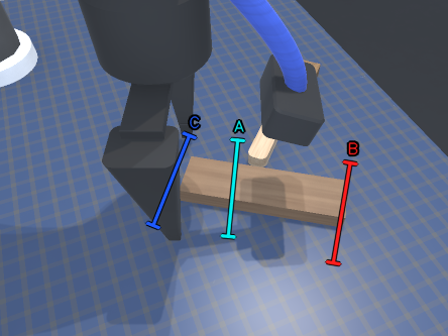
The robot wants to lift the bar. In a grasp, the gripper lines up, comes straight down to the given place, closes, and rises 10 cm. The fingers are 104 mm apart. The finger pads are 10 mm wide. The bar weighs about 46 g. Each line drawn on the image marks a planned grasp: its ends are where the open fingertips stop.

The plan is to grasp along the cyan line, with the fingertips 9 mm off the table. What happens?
It's held firmly, and lifts cleanly.
